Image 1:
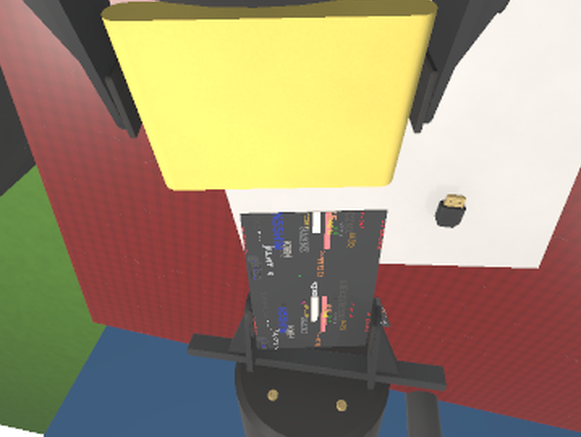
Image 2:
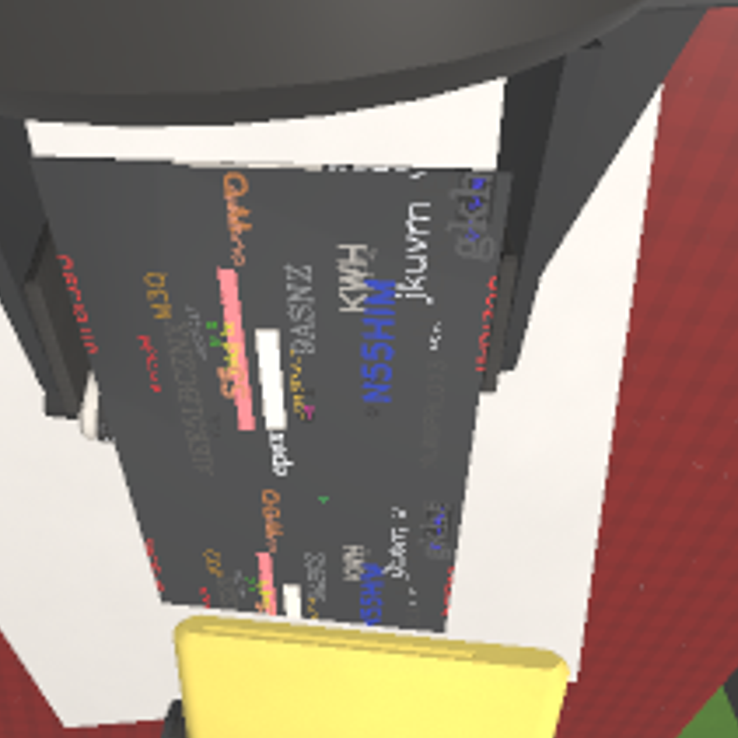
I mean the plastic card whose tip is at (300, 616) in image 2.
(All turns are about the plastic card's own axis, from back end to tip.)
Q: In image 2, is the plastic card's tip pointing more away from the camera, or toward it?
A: Away

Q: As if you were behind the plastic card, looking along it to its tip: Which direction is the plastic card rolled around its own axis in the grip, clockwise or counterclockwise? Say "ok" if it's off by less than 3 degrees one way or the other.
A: Clockwise
